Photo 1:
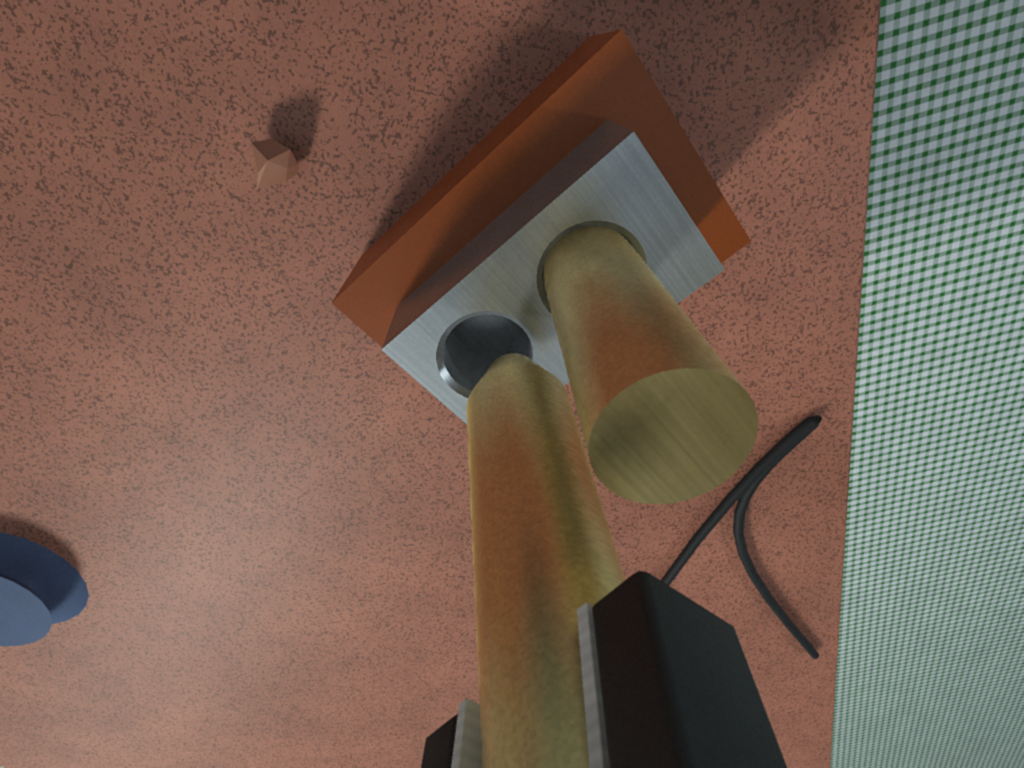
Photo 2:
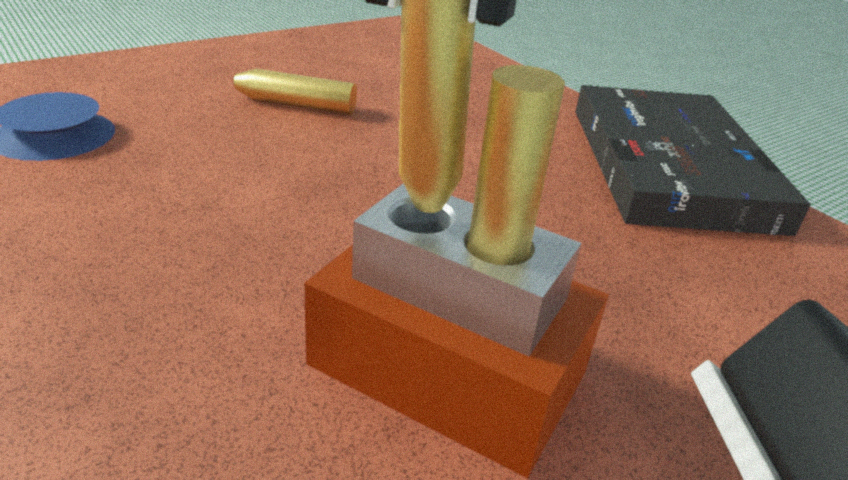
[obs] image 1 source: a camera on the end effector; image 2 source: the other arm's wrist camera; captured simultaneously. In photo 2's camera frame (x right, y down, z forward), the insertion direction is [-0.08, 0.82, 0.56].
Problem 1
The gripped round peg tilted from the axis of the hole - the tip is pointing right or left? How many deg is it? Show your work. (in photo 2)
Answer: Tip at (429, 203)
50 mm back along its center line: (434, 103)
If it were straight, that would be at (439, 99)
The difference has a component of 5.3 px left
At about 2.44 px/mm, that's 5.3 / 2.44 = 2.2 mm
Its back end leans asin(2.2 / 50) = 3° that way, so its tip points right
Answer: Right, 3°
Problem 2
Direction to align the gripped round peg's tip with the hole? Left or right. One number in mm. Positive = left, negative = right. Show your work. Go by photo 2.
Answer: Tip at (429, 203), hole at (421, 214)
Gap along the axis ≈ 10.4 mm
Pushed straight in, it lands at (427, 222)
Its miss has a component of 6.5 px right
Scale that way ≈ 2.14 px/mm
Offset = 6.5 / 2.14 = 3.0 mm
Answer: 3.0
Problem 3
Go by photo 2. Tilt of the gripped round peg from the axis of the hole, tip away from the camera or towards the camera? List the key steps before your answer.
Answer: If it were straight, the gripped round peg would be seen about 59° from end-on
It's seen about 54° from end-on
Its back end leans 59 - 54 = 5° towards the camera, so its tip points away from the camera
Answer: Away
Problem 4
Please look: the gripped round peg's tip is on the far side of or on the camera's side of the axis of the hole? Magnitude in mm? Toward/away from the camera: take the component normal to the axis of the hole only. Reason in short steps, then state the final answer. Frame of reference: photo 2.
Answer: Photo 2: tip at (429, 203), hole at (421, 214)
Photo 1: tip at (512, 373), hole at (488, 358)
Let g be the gap along the axis, d the offset away from photo 2's camera, and s the offset to the right in photo 2
s ≈ 3.0 mm
In photo 2 it looks 5.4 mm out along the axis: 0.85 g + 0.53 d = 5.4
In photo 1 it looks 7.0 mm across the axis (right is positive): -0.93 d + 0.36 s = 7.0
Solving: g = 10.3 mm, d = -6.4 mm
Answer: Camera's side, 6.4 mm
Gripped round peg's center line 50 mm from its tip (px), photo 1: (534, 501)
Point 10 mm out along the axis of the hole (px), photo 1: (488, 374)
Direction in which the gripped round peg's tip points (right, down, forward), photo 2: [-0.03, 0.78, 0.63]
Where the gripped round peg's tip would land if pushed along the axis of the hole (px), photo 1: (510, 357)
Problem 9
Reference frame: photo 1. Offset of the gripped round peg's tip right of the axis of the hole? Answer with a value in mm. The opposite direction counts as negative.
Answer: 7.0
